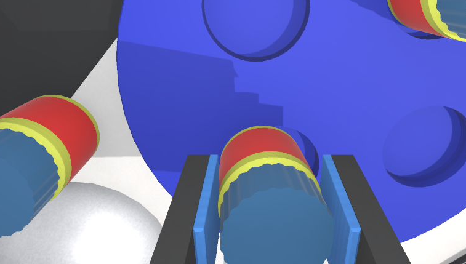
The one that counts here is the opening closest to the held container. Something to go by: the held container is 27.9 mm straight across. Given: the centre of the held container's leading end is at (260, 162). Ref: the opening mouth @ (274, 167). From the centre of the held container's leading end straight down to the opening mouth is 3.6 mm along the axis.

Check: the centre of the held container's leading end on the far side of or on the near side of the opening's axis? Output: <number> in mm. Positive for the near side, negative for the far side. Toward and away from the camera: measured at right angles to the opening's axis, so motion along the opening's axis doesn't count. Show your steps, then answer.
Leading end at (260, 162), opening at (274, 167)
Gap along the axis ≈ 3.6 mm
Pushed straight in, it lands at (260, 157)
Its miss has a component of 12.2 px to the near side
Scale that way ≈ 2.47 px/mm
Offset = 12.2 / 2.47 = 4.9 mm
=> 4.9

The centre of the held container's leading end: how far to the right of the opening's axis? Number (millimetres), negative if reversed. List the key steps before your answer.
Leading end at (260, 162), opening at (274, 167)
Gap along the axis ≈ 3.6 mm
Pushed straight in, it lands at (260, 157)
Its miss has a component of 12.6 px left
Scale that way ≈ 2.81 px/mm
Offset = 12.6 / 2.81 = 4.5 mm
=> -4.5

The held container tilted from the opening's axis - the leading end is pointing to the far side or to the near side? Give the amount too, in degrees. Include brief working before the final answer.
If it were straight, the held container would be seen about 30° from end-on
It's seen about 26° from end-on
Its back end leans 30 - 26 = 4° to the near side, so its leading end points to the far side
=> 4° to the far side
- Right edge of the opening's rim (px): (319, 161)
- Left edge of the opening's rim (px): (229, 173)
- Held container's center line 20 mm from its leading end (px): (267, 192)
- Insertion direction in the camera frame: [-0.03, -0.36, 0.93]
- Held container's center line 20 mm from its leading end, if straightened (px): (264, 196)
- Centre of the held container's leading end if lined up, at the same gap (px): (275, 172)
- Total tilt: 5°
